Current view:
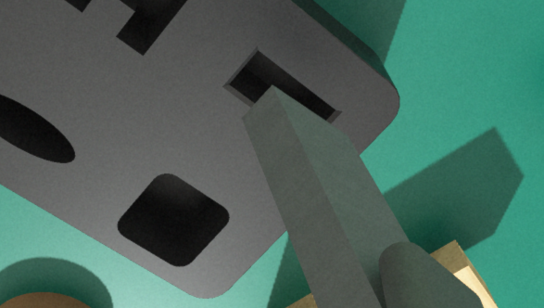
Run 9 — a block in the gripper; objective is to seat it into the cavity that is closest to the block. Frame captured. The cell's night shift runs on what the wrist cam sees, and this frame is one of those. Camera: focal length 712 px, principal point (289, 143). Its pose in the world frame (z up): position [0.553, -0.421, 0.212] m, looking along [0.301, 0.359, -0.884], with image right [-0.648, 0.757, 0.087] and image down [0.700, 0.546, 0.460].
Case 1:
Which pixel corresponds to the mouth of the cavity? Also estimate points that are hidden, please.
(283, 99)
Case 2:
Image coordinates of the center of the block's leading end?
(296, 126)
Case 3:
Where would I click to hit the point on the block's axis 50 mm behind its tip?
(369, 272)
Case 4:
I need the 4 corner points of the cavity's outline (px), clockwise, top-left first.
(258, 51), (336, 111), (307, 143), (228, 86)
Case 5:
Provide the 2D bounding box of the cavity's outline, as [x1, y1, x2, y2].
[228, 51, 336, 143]
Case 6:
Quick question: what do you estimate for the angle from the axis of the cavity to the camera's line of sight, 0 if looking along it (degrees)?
24°
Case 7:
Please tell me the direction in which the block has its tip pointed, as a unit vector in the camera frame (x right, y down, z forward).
[-0.28, -0.59, 0.76]
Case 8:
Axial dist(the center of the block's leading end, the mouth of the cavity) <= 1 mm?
No
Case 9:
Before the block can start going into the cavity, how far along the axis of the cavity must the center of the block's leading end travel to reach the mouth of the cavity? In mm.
27.0 mm
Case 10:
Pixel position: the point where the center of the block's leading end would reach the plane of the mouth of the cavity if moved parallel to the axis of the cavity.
(287, 84)
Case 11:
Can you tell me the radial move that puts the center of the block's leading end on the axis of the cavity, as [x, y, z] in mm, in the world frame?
[4.1, 2.2, 0.0]
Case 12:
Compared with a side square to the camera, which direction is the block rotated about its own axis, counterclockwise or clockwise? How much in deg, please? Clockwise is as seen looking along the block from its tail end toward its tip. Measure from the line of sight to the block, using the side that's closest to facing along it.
Counterclockwise, 25°
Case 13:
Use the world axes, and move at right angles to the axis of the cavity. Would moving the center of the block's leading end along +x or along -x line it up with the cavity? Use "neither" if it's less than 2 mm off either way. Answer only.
+x
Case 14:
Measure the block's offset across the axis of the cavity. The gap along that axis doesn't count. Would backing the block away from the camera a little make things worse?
No
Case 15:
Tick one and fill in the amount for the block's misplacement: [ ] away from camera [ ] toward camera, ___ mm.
Toward camera, 4.2 mm
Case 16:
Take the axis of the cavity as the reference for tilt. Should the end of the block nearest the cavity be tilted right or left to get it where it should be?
right
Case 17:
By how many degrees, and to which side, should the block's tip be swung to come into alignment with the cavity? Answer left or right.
9 degrees, right
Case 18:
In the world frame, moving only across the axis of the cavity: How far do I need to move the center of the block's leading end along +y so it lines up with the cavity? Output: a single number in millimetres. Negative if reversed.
2.2
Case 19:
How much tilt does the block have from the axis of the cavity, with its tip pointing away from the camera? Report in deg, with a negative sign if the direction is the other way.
-12
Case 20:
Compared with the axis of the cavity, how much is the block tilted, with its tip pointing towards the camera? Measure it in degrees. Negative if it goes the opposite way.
12
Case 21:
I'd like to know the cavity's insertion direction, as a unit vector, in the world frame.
[0.00, 0.00, -1.00]
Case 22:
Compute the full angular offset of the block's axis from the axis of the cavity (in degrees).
15°
